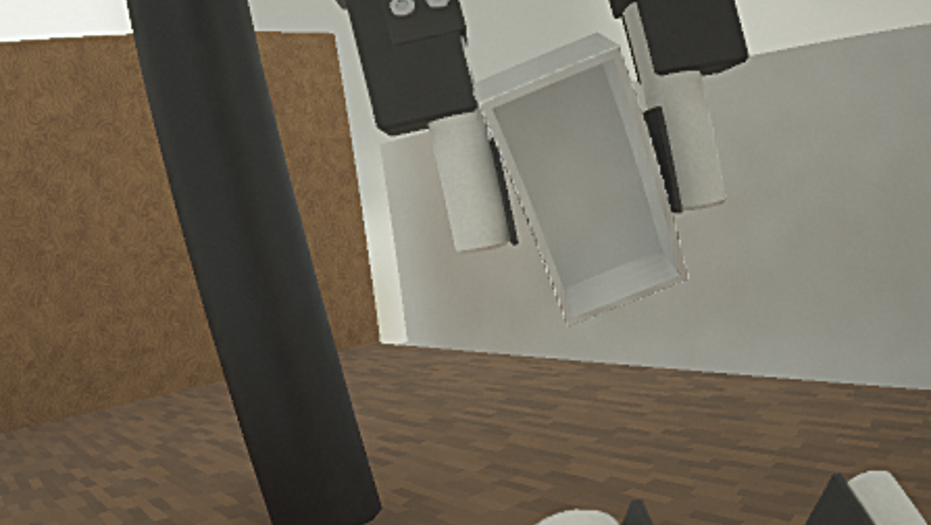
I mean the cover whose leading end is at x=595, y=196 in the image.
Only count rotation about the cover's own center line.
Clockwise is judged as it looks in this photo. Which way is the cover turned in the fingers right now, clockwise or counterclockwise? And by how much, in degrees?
11.0° counterclockwise

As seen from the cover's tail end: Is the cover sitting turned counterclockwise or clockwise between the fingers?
Clockwise
